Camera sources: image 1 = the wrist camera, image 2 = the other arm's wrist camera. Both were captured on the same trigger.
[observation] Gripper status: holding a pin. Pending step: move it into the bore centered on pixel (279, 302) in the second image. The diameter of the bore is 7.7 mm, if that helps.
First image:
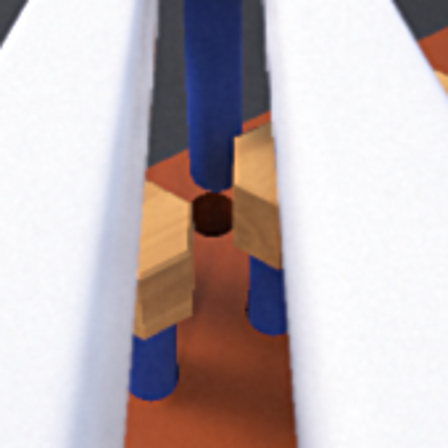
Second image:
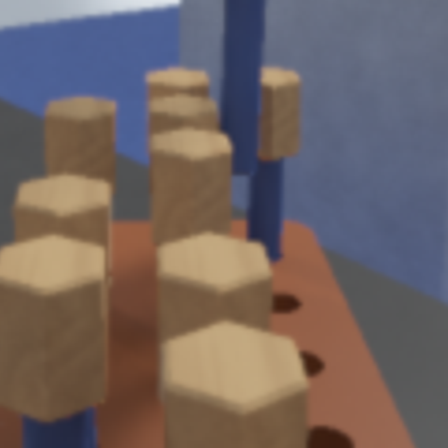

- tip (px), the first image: (216, 171)
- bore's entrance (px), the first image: (212, 214)
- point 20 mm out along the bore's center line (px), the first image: (212, 135)
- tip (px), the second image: (237, 169)
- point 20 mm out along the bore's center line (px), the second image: (282, 197)
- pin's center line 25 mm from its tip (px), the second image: (243, 31)
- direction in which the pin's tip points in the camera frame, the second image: [-0.02, 0.98, 0.21]
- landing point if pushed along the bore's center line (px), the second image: (235, 293)
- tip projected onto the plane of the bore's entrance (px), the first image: (215, 265)
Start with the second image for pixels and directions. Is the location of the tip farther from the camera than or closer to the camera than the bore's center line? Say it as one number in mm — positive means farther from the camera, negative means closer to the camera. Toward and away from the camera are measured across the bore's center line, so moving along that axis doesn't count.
2.5
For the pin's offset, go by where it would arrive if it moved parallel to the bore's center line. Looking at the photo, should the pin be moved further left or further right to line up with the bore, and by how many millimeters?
Further right, 8.0 mm
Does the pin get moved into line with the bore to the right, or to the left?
right
